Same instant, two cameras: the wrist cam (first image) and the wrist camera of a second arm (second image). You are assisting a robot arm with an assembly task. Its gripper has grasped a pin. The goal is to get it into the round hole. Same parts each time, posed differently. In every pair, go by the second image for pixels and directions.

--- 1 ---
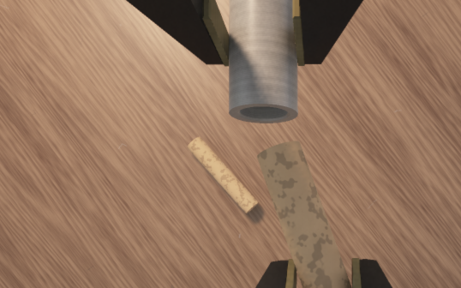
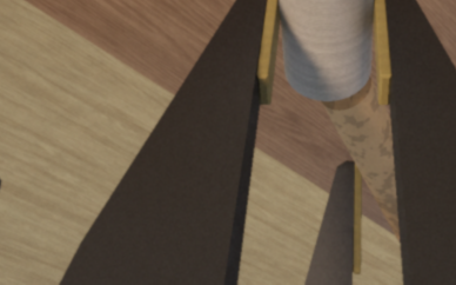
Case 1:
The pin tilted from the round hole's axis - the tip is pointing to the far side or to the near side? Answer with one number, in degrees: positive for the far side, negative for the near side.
1

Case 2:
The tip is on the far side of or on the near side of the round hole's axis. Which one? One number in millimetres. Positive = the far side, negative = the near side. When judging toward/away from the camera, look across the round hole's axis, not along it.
2.3
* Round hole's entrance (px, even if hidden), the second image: (327, 66)

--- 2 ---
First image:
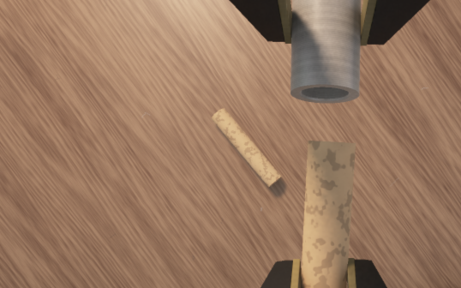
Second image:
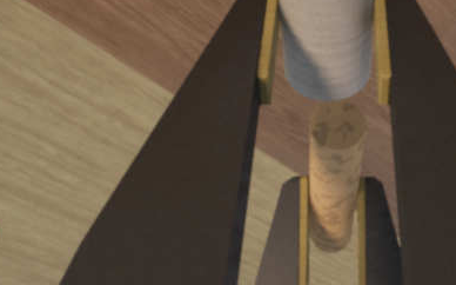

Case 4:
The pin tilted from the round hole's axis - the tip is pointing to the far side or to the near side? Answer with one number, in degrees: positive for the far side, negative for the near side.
-9

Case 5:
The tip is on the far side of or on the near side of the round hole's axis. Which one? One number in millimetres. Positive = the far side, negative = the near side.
-4.9
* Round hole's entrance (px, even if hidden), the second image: (327, 66)

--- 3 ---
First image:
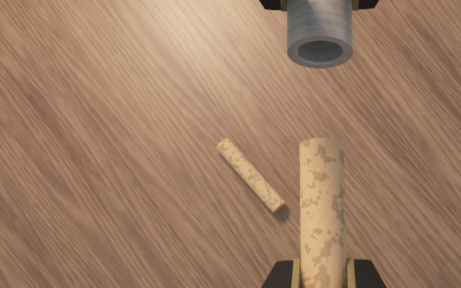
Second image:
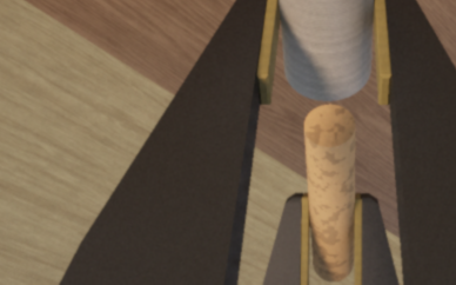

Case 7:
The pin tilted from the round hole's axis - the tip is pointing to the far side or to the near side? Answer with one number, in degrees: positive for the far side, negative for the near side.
1

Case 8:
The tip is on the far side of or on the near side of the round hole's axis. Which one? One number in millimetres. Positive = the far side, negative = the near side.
4.3
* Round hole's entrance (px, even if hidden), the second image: (327, 66)

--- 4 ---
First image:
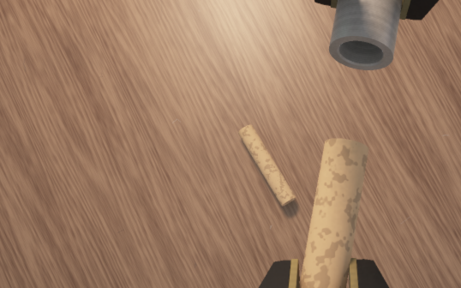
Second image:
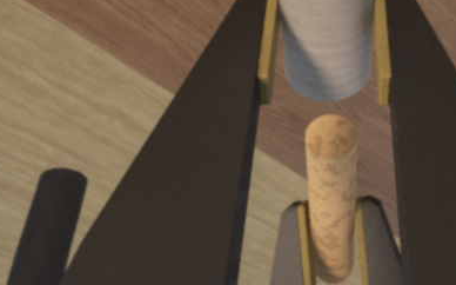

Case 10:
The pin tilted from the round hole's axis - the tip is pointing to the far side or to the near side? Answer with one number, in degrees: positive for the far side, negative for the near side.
-2

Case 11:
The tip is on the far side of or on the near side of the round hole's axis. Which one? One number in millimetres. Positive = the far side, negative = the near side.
2.0
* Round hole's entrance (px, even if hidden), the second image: (327, 66)
